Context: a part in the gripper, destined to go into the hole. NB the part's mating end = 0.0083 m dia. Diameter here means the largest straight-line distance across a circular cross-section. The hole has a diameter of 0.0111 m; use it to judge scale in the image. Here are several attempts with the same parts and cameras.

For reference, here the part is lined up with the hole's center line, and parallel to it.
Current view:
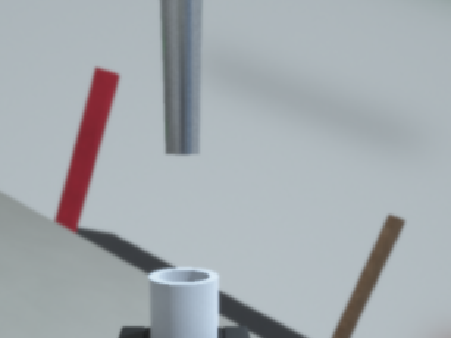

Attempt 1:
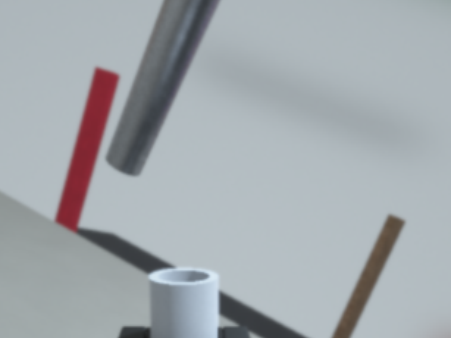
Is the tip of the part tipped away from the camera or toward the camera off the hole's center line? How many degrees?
Away, 20.1°

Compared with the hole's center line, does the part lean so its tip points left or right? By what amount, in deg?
Left, 25.0°

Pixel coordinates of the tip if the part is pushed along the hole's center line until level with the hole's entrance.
(129, 290)

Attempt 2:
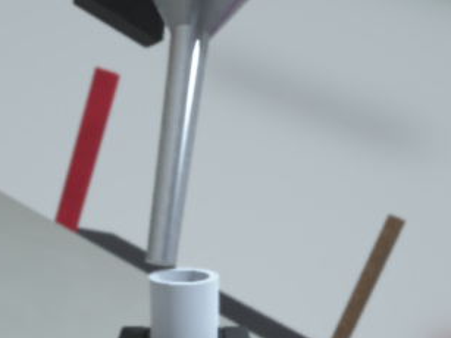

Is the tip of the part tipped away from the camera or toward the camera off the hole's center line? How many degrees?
Toward, 20.0°

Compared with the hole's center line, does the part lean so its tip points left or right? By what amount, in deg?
Left, 8.4°

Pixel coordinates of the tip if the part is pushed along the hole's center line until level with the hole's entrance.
(160, 270)

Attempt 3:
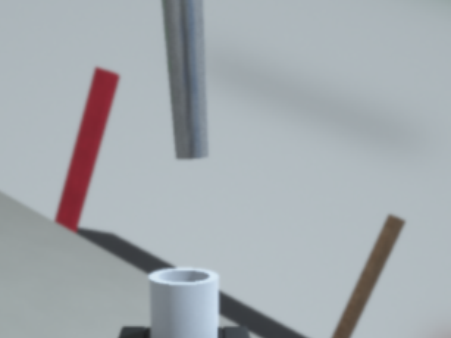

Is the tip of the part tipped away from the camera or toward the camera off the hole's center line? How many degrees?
Away, 3.7°

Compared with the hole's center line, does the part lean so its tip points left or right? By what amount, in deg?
Right, 3.7°

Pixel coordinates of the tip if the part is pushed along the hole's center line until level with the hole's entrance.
(192, 271)

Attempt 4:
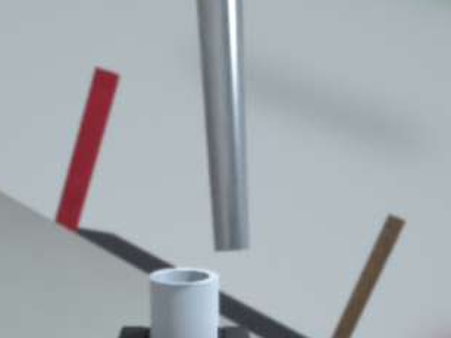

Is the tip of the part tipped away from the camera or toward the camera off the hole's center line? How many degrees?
Toward, 11.7°

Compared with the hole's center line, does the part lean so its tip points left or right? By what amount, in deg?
Right, 3.9°

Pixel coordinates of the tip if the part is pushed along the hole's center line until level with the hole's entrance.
(231, 287)

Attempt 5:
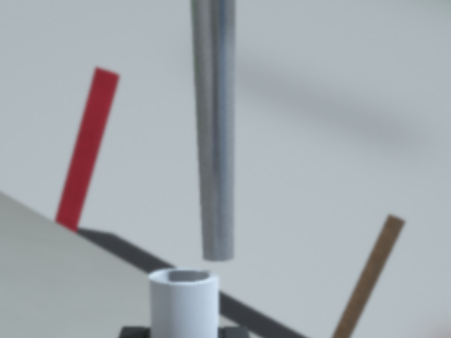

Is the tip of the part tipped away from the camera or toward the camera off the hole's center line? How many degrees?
Away, 1.3°

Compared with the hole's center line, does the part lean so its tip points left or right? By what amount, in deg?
Right, 2.1°

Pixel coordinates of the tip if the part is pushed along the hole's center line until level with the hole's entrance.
(218, 272)

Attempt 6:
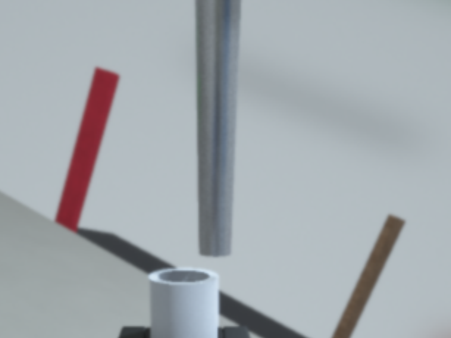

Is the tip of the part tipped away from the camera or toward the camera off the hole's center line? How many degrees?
0.0°

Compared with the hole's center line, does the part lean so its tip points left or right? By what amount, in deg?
0.0°

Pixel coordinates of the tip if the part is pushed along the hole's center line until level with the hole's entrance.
(214, 276)

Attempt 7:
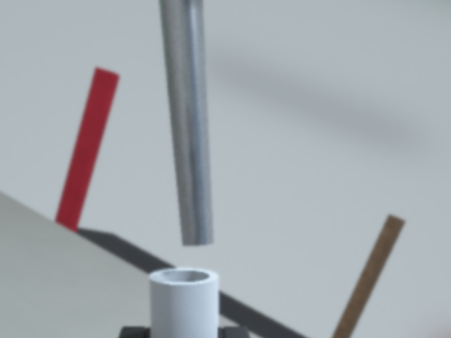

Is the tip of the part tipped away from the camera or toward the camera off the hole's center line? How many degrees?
Toward, 4.4°

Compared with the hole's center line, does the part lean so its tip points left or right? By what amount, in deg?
Right, 4.1°

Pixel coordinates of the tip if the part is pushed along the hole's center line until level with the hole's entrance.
(198, 273)
